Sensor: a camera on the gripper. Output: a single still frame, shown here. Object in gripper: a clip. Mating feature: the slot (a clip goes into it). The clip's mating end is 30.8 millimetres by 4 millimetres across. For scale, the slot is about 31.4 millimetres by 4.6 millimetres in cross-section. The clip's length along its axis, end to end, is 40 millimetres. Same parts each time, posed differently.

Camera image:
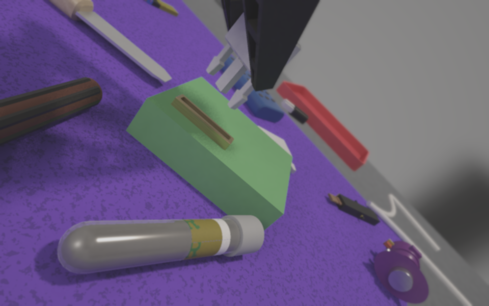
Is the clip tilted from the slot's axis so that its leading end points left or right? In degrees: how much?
2° left
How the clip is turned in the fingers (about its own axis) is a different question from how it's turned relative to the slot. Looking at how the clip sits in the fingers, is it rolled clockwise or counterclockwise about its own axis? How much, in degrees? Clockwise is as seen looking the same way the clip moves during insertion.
17° counterclockwise
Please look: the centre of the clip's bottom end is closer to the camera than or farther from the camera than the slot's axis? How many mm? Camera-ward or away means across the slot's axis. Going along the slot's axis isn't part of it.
3 mm farther
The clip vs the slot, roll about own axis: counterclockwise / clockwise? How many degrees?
37° clockwise
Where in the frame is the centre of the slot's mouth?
(206, 118)
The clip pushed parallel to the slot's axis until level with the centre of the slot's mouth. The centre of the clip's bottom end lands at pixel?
(202, 111)
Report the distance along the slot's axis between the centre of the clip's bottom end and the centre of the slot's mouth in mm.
15 mm

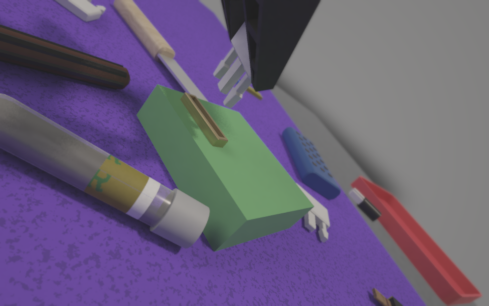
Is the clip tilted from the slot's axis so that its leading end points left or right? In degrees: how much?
0°
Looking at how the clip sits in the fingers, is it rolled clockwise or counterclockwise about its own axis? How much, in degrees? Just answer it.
0°
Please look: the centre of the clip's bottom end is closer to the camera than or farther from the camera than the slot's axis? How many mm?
2 mm farther
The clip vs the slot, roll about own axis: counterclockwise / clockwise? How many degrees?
20° clockwise
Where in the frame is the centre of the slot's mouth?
(206, 115)
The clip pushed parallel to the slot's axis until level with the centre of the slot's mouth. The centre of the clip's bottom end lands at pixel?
(204, 112)
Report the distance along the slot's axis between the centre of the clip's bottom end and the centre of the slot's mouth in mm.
15 mm

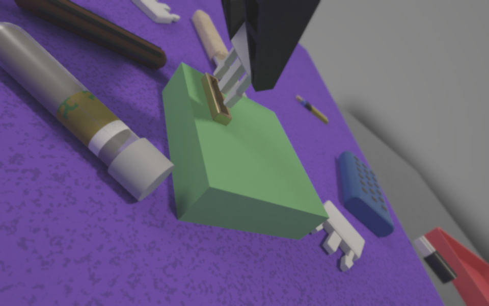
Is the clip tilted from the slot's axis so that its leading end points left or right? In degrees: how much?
0°
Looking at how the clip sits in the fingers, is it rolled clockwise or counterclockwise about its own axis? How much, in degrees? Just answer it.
0°
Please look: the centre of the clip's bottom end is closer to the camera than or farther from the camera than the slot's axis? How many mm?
0 mm
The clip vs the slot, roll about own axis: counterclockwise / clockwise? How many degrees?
0°
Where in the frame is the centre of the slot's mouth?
(218, 93)
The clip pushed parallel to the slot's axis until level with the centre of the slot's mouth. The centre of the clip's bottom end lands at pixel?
(218, 93)
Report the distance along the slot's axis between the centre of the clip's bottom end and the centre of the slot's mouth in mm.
3 mm

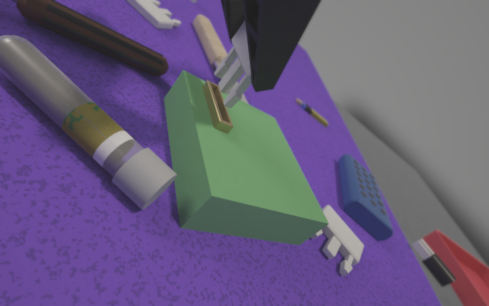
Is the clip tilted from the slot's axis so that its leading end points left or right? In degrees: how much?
1° right
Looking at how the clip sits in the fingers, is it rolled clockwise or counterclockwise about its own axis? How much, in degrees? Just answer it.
0°
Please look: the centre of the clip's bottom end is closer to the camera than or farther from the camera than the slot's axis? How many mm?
1 mm farther
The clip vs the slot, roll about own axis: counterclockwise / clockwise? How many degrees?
0°
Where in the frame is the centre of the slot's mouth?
(219, 101)
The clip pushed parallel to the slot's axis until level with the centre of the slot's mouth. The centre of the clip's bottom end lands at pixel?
(215, 98)
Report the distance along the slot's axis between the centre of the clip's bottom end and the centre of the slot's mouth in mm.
6 mm

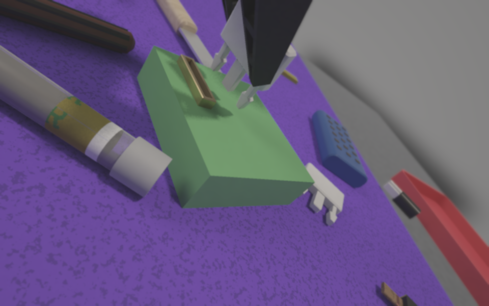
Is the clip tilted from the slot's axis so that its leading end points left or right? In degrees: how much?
3° right
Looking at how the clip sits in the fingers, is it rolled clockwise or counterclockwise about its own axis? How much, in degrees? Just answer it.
28° counterclockwise
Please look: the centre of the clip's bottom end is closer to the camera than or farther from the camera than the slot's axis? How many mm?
3 mm farther
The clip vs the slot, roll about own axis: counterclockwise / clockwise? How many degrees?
18° counterclockwise
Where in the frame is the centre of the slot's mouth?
(198, 76)
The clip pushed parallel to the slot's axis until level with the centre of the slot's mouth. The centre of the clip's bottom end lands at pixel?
(223, 92)
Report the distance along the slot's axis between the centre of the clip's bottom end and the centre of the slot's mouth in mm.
3 mm

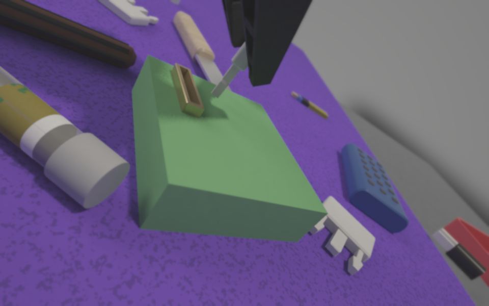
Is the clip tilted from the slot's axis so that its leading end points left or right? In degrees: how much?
5° left
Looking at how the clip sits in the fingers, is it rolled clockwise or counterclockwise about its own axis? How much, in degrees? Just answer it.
28° clockwise
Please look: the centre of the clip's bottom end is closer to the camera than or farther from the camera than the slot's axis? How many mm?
16 mm farther
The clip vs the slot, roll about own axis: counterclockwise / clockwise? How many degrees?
28° clockwise
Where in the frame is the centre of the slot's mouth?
(189, 84)
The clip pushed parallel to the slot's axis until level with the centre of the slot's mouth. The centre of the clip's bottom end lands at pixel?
(219, 88)
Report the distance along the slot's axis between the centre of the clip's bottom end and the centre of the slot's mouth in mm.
1 mm

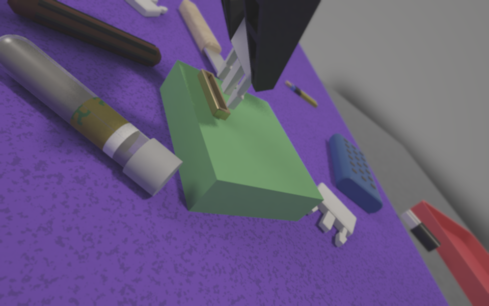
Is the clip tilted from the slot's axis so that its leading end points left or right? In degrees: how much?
4° right
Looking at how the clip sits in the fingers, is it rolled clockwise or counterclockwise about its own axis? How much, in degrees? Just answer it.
0°
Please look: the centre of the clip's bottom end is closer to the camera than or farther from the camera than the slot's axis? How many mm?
6 mm closer
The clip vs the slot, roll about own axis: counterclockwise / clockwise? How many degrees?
5° clockwise
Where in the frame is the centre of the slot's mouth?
(215, 89)
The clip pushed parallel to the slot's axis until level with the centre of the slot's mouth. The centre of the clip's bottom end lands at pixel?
(219, 98)
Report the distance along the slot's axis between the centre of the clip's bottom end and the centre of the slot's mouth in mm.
5 mm

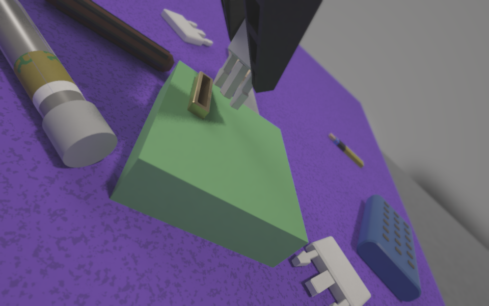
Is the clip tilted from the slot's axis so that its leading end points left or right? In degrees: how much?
6° right
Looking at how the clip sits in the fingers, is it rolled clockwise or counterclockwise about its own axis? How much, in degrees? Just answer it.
0°
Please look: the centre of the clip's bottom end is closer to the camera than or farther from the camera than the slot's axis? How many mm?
2 mm farther
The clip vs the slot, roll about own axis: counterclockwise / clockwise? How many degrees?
16° counterclockwise
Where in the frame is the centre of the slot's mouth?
(204, 89)
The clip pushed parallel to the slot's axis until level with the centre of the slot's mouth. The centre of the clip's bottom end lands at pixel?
(221, 100)
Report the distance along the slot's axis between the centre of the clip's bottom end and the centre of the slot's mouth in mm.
3 mm
